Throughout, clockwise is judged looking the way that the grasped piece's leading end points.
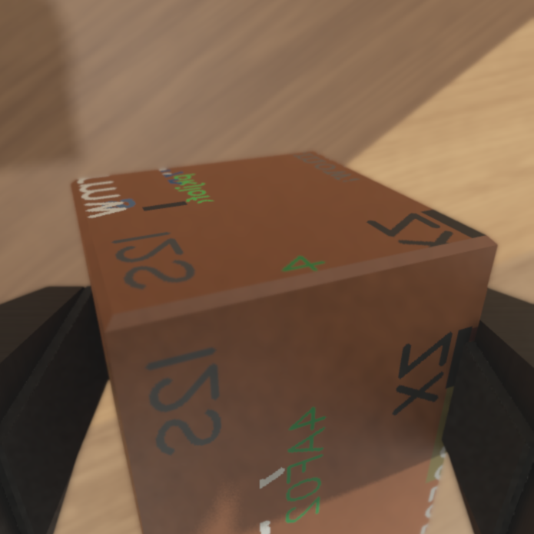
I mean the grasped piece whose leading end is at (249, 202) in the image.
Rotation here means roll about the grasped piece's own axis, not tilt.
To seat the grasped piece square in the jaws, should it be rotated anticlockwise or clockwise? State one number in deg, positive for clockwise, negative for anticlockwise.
-23

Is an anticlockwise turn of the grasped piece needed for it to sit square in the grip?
yes
